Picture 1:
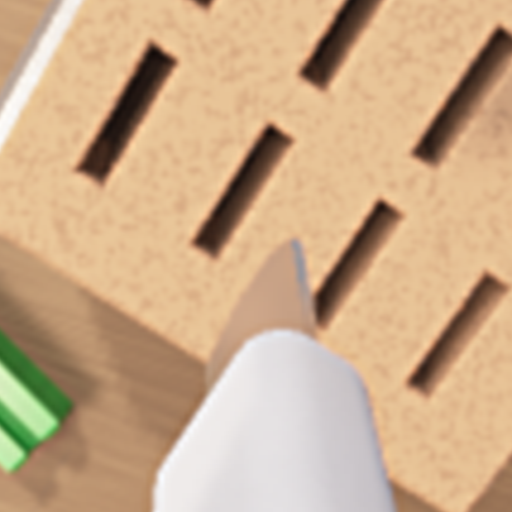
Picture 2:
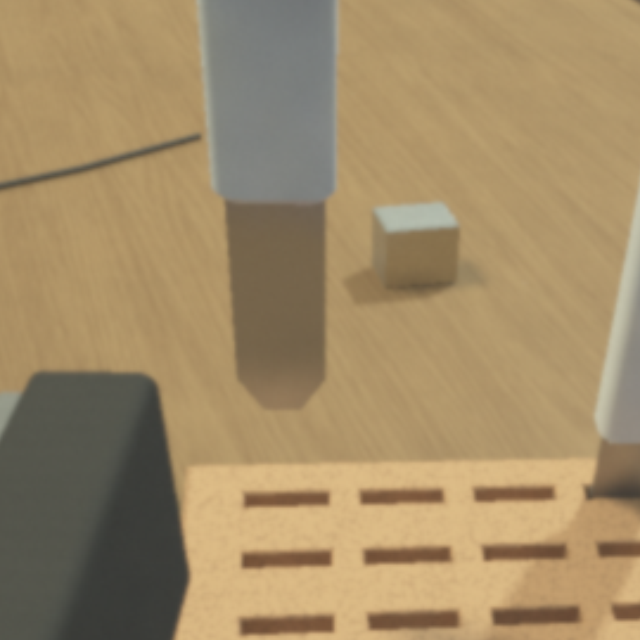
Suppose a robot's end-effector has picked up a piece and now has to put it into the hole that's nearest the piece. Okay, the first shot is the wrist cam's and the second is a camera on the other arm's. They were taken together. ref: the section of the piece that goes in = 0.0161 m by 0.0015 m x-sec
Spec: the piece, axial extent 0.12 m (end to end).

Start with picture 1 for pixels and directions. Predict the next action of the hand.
It's lined up and straight, so guide it straight in.
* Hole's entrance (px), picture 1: (242, 193)
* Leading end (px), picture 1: (252, 283)
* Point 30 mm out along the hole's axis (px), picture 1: (244, 253)
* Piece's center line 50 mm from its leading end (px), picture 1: (261, 453)
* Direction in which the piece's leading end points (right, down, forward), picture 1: [-0.02, -0.49, 0.87]
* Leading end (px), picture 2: (283, 409)
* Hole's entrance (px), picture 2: (287, 558)
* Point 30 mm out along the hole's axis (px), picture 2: (282, 455)
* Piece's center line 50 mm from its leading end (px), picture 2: (274, 172)
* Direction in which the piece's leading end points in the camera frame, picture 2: [-0.09, 0.71, 0.70]
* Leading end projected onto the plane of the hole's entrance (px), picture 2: (288, 560)
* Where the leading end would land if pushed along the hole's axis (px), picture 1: (248, 194)

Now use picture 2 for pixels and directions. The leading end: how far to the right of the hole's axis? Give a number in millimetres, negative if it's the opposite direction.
0.4
